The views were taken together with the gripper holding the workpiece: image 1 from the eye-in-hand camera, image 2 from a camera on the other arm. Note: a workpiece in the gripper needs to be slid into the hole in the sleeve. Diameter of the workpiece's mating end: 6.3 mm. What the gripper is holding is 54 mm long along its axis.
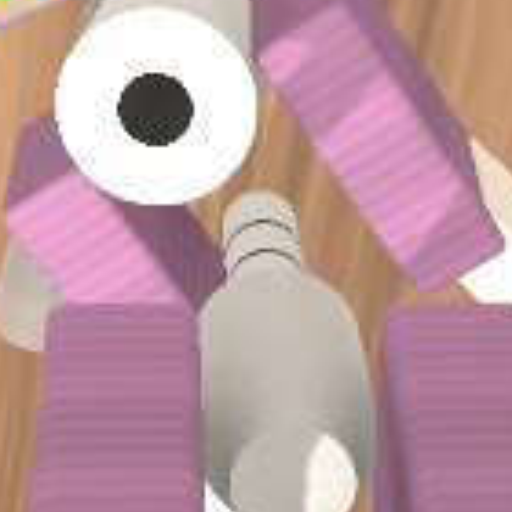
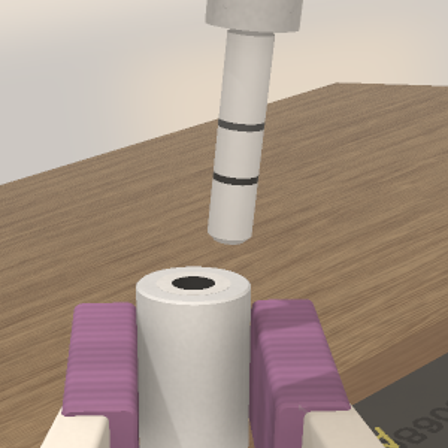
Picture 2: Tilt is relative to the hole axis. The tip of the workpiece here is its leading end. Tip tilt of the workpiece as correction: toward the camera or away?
As correction, the tip should be tilted 3° toward the camera.
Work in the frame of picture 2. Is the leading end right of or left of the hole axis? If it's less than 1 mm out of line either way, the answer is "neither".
Right
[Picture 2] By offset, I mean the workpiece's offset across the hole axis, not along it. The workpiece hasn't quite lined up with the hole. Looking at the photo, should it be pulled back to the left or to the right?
It should be pulled back to the left.
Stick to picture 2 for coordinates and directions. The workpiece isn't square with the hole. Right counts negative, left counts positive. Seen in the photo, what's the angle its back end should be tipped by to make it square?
5°
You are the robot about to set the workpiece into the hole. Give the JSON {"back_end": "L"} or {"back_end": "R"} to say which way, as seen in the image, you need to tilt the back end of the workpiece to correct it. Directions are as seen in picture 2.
{"back_end": "L"}
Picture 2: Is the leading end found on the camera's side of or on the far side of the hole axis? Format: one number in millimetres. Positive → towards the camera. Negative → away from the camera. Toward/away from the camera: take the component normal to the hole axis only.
+11.2
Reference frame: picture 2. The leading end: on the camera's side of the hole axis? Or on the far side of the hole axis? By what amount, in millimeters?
Camera's side, 11.2 mm
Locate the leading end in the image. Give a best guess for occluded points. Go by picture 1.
(259, 222)
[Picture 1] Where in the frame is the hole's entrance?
(155, 109)
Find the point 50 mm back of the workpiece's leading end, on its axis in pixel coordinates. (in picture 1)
(289, 456)
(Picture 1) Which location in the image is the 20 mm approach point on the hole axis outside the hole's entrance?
(128, 171)
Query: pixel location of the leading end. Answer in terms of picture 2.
(228, 239)
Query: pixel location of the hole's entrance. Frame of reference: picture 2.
(193, 283)
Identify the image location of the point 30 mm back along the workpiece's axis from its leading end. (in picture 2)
(251, 25)
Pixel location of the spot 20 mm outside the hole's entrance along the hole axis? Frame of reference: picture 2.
(193, 158)
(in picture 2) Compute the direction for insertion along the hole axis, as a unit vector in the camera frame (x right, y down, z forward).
[0.02, 0.95, 0.30]
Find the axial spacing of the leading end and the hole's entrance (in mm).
10.4 mm
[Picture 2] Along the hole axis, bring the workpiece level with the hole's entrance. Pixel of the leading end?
(228, 307)
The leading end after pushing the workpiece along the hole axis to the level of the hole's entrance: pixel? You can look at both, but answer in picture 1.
(267, 188)
